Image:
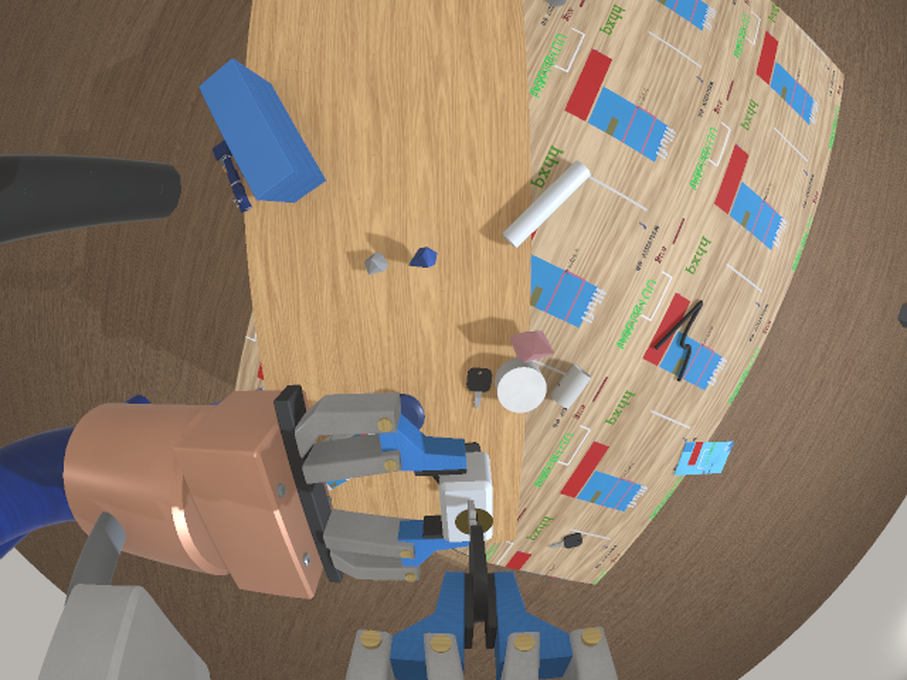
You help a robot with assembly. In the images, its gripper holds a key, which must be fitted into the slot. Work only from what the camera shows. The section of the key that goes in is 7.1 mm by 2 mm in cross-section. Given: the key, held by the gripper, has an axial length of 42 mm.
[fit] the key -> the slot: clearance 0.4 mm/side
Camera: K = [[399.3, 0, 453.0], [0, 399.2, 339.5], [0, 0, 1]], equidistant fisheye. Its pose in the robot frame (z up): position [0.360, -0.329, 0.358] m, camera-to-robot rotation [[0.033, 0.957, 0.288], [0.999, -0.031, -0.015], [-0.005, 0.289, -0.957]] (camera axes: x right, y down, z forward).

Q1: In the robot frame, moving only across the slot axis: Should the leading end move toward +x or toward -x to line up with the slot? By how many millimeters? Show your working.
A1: Move to the right ≈ 0.9 mm, along [-0.01, 1.00, 0.02]
Move away from the viewer ≈ 9.9 mm, along [1.00, 0.01, 0.00]
x: 0.9 × -0.01 + 9.9 × 1.0 = 9.9 mm
=> 9.9 mm +x
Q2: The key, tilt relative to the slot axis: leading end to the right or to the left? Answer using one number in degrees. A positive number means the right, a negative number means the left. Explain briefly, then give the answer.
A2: Leading end at (470,502)
30 mm back along its center line: (477,573)
If it were straight, that would be at (472,570)
The difference has a component of 4.6 px to the right
At about 3.69 px/mm, that's 4.6 / 3.69 = 1.2 mm
Its tail end leans asin(1.2 / 30) = 2° that way, so its leading end points to the left
=> -2
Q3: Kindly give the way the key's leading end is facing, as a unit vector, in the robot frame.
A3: [-0.04, -0.03, -1.00]
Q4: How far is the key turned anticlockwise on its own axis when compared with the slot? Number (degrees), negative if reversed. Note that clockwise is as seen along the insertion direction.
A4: -3
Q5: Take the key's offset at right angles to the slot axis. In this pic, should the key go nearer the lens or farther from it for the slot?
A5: Farther
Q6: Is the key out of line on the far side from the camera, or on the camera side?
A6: On the camera side, 9.9 mm.
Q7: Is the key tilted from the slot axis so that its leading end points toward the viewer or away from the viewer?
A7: toward
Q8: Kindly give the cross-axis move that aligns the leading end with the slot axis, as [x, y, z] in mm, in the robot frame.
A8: [9.8, 1.0, 0.0]
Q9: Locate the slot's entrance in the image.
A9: (474,522)
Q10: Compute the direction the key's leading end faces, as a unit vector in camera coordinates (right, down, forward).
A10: [-0.02, -0.33, 0.94]
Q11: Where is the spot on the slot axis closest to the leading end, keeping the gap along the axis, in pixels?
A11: (474,523)
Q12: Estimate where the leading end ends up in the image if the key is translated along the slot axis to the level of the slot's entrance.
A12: (470,500)
